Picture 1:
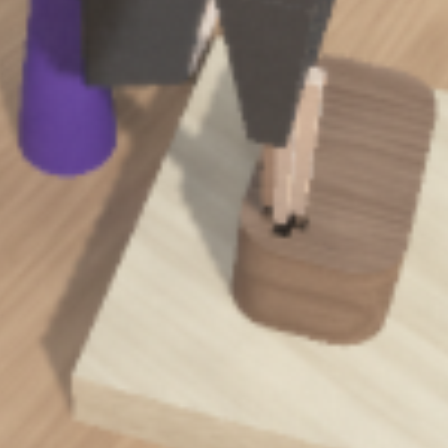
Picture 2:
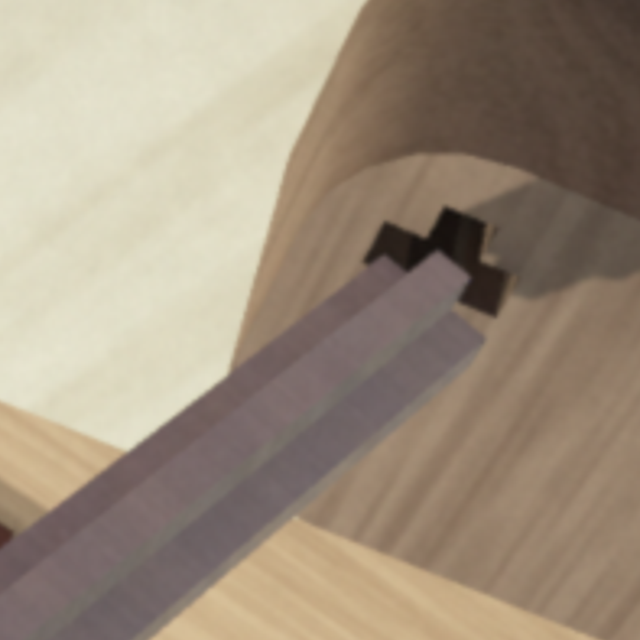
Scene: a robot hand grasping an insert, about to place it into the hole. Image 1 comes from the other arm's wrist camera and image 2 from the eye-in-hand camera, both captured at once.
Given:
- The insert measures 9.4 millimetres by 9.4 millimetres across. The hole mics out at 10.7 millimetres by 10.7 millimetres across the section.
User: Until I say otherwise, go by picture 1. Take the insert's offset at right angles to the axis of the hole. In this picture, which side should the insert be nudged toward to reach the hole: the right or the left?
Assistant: It should be nudged toward the right.

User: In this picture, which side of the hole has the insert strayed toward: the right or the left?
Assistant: It has strayed toward the left.

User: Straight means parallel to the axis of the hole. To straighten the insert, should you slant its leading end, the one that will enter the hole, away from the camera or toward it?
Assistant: toward

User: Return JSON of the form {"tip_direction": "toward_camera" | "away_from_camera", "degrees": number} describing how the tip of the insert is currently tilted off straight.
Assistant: {"tip_direction": "away_from_camera", "degrees": 26}

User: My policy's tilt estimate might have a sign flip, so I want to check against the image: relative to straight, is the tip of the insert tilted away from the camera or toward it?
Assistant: The tip is tilted away from the camera.
